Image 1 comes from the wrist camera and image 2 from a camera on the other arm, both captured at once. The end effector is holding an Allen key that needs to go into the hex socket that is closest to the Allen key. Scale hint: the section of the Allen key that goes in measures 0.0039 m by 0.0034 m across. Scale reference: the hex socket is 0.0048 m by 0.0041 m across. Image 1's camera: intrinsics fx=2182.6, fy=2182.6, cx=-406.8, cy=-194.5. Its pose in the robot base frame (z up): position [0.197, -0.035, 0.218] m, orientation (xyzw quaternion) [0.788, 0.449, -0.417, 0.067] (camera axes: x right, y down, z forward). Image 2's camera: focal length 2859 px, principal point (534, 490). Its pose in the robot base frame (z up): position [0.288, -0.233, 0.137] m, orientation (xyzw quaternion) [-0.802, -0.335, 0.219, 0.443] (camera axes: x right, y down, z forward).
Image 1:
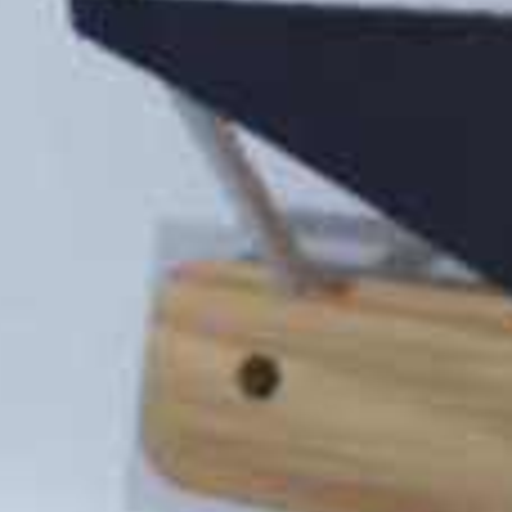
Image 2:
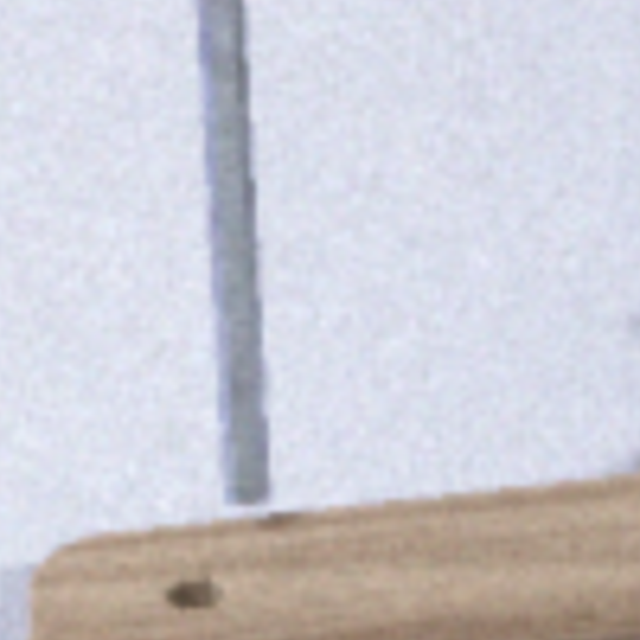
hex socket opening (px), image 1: (258, 377)
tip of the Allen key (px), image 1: (301, 286)
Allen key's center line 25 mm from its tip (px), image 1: (209, 126)
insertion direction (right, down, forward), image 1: [0.72, 0.27, 0.64]
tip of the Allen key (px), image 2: (247, 504)
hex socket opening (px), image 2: (196, 592)
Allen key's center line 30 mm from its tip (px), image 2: (227, 134)
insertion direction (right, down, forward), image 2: [0.05, 0.86, 0.51]
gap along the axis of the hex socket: 2.0 mm
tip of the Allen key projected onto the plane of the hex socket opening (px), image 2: (250, 524)
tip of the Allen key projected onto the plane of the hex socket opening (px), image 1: (312, 289)

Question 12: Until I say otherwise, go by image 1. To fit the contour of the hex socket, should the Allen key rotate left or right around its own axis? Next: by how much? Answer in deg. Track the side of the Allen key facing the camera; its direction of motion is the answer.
Can't tell exactly from this view: somewhere between 13 degrees left and 17 degrees right. A closer look or another angle would help.

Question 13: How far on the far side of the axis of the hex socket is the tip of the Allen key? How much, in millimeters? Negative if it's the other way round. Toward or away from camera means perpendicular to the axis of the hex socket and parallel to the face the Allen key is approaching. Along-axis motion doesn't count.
-4.1

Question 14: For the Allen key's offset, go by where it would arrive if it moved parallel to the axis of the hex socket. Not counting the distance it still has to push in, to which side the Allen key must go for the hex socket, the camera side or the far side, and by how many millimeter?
To the far side, 4.1 mm.

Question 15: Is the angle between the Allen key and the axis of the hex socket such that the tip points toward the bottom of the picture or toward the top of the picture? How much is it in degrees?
down, 29 degrees

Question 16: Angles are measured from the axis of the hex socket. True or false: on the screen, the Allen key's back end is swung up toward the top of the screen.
True

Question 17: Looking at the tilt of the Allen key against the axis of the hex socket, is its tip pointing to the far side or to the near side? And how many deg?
far side, 2 degrees

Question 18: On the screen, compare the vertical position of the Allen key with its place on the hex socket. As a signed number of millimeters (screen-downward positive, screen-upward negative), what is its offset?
-9.5 mm

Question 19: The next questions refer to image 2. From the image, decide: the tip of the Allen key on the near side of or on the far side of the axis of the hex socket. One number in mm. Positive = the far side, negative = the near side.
9.1

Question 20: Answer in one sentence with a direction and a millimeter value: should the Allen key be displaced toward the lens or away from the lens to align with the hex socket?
It should be displaced 9.1 mm toward the lens.
